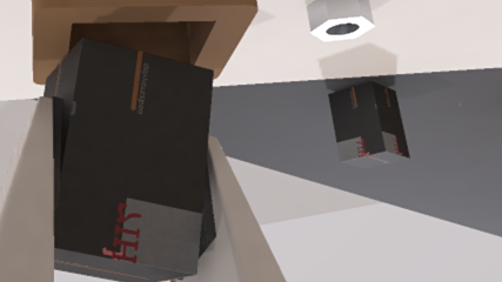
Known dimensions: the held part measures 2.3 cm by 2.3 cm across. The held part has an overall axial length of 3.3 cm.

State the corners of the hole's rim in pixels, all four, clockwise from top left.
[71, 23], [216, 20], [191, 71], [65, 74]
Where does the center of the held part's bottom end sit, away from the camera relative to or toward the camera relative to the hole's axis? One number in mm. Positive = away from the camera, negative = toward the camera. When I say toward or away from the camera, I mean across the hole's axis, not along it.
-0.3
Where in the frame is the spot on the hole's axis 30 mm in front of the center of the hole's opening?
[149, 222]
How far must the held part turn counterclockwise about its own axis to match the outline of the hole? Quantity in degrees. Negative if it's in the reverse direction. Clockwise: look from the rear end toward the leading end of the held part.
+14
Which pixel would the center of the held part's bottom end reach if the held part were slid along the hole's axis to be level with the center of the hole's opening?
[124, 49]
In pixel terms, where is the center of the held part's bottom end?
[126, 73]
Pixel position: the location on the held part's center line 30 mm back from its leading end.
[102, 250]
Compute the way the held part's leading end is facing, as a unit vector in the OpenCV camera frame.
[0.13, -0.89, 0.44]
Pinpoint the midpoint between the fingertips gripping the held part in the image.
[116, 136]
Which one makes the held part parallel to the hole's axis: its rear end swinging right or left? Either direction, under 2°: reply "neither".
Right
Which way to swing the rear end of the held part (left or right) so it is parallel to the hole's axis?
Right
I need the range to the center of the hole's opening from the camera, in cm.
14.8 cm
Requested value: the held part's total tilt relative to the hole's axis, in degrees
11°
